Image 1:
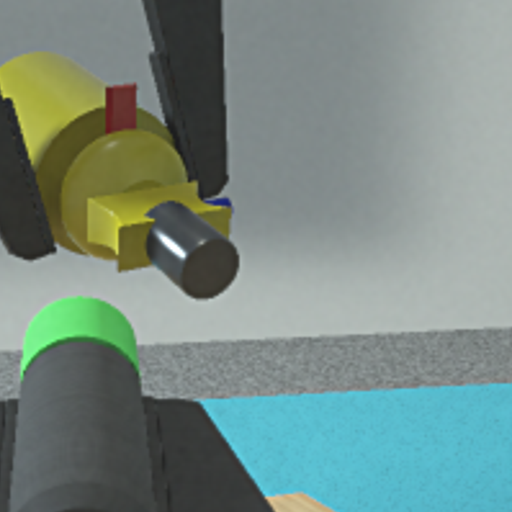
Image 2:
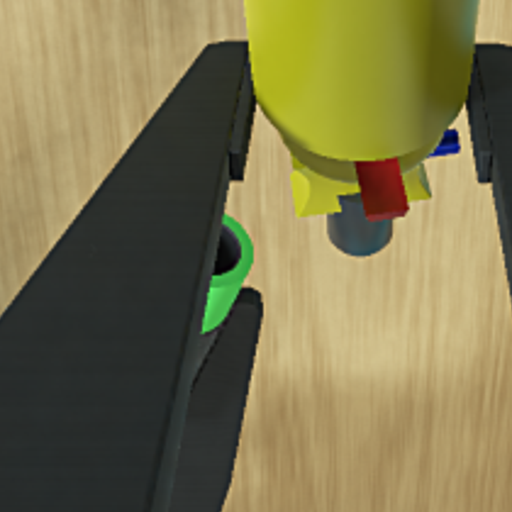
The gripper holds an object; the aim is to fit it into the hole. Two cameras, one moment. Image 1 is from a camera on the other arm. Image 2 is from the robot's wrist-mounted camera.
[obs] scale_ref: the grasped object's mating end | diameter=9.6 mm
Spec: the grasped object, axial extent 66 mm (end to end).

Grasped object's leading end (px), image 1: (210, 269)
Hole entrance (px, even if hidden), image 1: (80, 348)
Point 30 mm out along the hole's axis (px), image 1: (79, 262)
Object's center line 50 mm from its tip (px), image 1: (70, 150)
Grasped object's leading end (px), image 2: (360, 228)
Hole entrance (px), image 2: (206, 245)
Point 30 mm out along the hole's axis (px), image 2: (273, 104)
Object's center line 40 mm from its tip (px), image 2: (361, 39)
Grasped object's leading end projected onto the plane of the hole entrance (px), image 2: (326, 284)
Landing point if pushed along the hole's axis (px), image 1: (222, 309)
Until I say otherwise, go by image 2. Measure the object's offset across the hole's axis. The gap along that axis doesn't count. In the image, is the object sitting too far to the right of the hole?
Yes
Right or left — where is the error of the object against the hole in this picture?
Right
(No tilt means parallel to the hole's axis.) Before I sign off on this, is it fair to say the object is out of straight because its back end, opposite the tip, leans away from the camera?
No
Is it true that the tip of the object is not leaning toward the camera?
Yes
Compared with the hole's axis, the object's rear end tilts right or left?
Left
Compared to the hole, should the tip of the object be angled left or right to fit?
Left.
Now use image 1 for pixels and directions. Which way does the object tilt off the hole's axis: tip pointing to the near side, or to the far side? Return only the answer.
Far side
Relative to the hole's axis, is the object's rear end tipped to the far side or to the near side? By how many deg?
Near side, 9°
